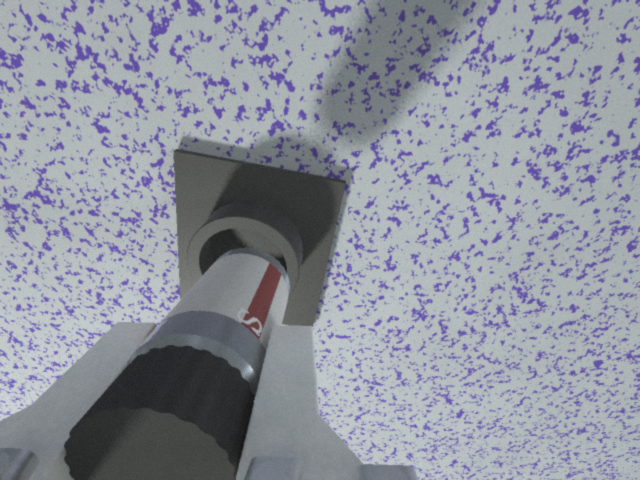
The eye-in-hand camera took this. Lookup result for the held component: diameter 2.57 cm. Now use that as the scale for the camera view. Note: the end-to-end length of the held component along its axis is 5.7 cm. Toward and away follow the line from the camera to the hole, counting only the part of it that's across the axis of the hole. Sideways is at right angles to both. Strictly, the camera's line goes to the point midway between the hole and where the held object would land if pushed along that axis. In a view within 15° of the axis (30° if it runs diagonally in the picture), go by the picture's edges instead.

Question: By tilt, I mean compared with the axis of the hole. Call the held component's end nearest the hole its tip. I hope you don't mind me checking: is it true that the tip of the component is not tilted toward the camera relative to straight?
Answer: Yes
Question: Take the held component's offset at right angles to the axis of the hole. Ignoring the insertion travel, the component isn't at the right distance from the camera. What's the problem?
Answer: It's too close to the camera.
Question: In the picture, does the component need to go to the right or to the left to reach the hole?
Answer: It needs to go to the left.
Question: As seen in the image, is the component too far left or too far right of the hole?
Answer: Too far right
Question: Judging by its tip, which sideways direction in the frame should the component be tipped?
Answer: Left
